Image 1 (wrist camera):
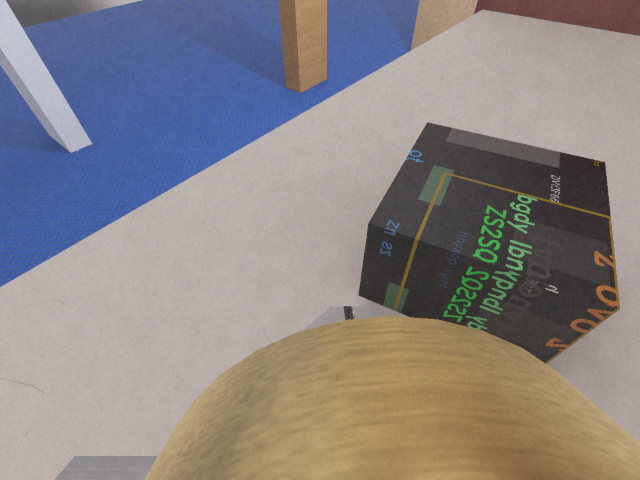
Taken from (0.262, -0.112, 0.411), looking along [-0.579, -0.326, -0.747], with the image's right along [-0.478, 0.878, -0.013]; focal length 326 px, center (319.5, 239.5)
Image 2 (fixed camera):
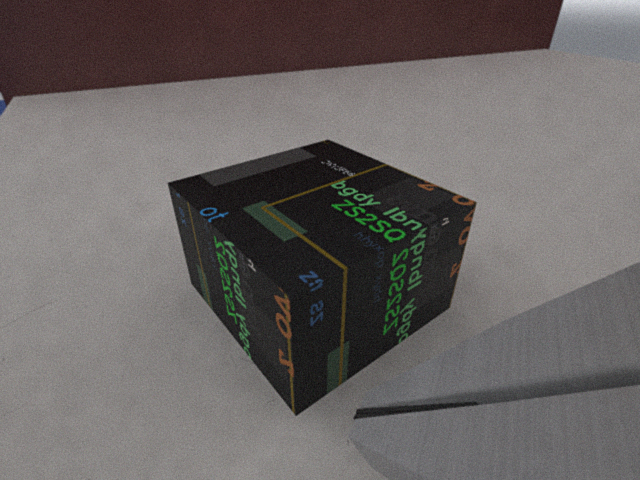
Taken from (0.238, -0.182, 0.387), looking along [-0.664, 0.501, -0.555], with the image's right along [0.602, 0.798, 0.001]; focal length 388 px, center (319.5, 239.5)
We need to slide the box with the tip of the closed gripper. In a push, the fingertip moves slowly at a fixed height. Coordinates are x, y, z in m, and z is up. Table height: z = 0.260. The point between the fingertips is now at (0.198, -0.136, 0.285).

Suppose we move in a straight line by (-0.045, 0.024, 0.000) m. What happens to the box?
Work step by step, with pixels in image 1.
The push goes from (347, 318) to (431, 265).
In image 1, it goes mostly right.
The center of mass is at (475, 231). Projected to the push's height, it's at (473, 235).
The push's line passes through the center of mass.
Pushing right, through the center of mass, slides it with almost no turn.
Answer: It slides along with almost no turn.

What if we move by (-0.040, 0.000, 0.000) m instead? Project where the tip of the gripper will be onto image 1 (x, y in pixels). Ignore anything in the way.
(381, 253)
